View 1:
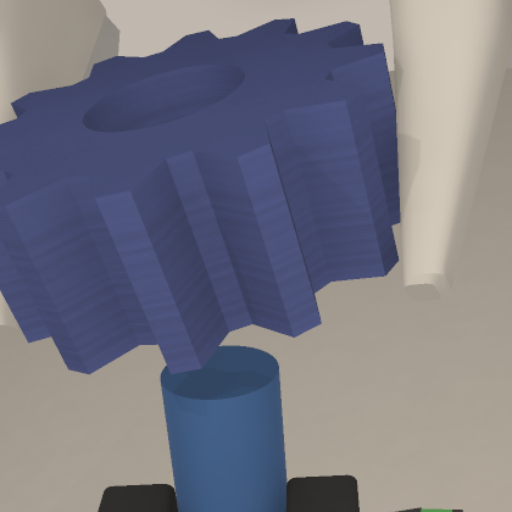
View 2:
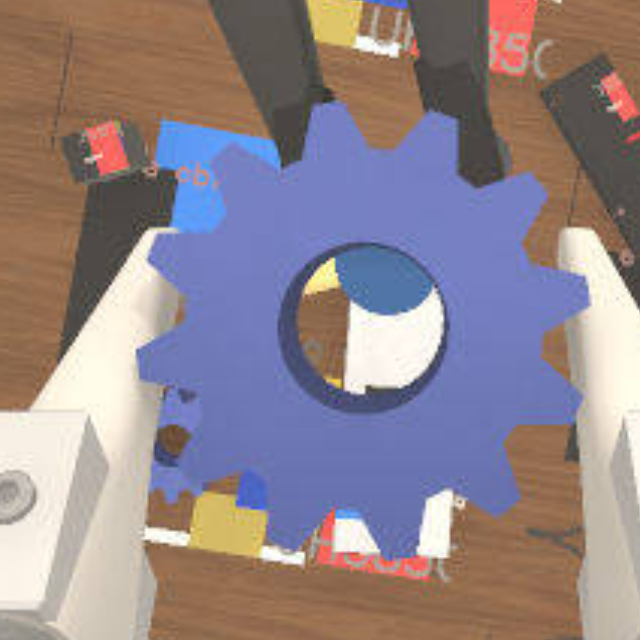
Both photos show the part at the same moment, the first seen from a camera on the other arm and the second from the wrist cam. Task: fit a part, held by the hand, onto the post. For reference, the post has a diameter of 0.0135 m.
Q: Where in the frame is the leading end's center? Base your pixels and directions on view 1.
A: (218, 248)
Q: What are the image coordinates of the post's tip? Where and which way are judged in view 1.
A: (220, 370)
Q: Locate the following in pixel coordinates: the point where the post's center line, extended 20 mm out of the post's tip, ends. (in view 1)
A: (202, 200)
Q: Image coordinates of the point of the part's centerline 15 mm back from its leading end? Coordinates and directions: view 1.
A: (173, 123)
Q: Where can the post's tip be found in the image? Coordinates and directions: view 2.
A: (386, 263)
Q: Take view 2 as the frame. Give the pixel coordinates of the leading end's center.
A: (370, 320)
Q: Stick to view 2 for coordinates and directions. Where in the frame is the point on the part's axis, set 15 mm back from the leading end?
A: (364, 326)
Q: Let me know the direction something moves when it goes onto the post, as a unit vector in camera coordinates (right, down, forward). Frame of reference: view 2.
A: [0.15, -0.14, 0.98]
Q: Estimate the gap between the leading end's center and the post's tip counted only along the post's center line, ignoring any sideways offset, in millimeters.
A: 13.3 mm
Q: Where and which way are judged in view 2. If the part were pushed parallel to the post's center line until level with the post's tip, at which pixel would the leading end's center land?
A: (389, 295)
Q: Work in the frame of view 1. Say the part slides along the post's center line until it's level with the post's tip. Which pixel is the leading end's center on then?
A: (228, 355)
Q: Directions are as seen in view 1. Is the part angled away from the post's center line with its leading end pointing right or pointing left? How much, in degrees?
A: Right, 13 degrees
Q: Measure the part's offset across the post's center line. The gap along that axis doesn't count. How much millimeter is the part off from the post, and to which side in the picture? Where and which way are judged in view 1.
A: 1.1 mm to the right
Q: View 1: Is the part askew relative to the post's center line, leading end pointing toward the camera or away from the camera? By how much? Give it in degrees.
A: Away, 8 degrees
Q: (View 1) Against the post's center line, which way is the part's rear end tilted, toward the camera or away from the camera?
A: Toward
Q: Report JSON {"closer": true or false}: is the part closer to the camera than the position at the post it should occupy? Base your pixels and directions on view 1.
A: {"closer": false}
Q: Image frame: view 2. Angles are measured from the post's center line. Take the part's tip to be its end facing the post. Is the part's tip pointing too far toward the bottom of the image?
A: Yes
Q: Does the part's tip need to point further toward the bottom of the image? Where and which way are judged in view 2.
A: No
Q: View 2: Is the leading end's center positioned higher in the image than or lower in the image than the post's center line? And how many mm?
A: Lower, 4.1 mm
